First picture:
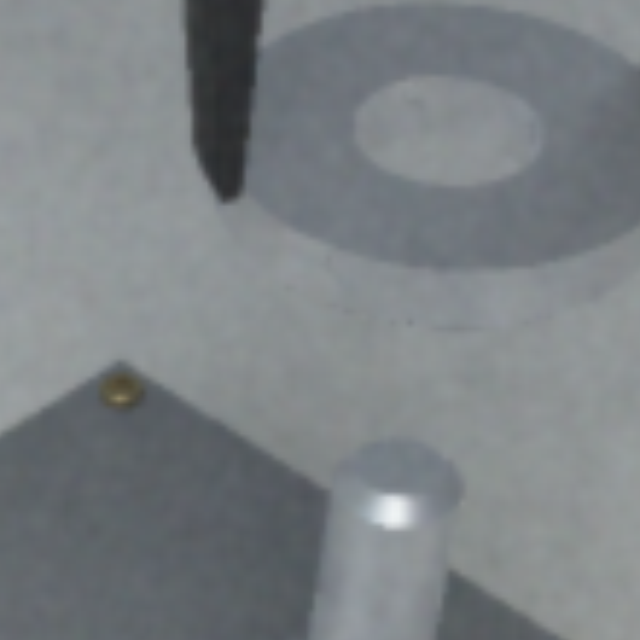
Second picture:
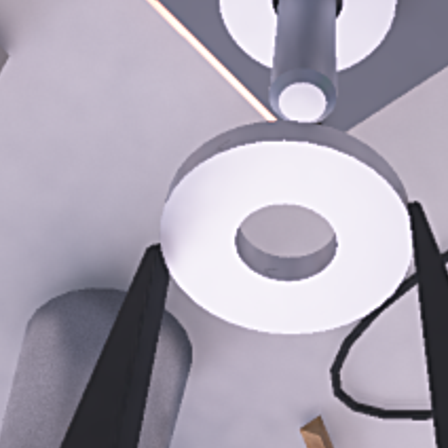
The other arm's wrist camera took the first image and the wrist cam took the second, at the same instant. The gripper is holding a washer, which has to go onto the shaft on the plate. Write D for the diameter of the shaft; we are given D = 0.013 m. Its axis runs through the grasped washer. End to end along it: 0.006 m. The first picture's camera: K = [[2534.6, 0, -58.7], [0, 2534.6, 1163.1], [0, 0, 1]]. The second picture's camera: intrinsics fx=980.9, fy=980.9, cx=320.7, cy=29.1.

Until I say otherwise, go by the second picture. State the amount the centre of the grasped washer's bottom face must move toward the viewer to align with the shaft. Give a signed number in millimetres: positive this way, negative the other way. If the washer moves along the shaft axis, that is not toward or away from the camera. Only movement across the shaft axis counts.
2
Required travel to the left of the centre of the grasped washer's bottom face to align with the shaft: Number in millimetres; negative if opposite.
-1
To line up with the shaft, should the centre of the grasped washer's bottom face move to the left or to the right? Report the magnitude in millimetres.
Right, 1 mm
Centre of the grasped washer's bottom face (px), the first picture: (438, 188)
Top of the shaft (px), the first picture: (401, 467)
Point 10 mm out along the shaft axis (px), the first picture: (416, 382)
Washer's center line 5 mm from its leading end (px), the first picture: (447, 137)
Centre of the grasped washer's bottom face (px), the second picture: (288, 219)
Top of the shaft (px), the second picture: (302, 102)
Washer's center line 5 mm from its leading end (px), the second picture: (286, 240)
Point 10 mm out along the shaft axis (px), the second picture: (300, 133)
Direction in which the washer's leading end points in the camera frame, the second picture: [0.03, -0.50, 0.87]
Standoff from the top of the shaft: 32 mm
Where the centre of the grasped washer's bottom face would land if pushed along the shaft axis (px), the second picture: (295, 109)
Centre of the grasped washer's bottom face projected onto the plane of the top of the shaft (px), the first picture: (389, 477)
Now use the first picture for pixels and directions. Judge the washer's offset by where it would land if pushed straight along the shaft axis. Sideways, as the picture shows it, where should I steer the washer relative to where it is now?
Further right
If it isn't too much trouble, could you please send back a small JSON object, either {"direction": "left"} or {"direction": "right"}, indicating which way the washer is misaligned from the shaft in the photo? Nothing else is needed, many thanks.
{"direction": "left"}
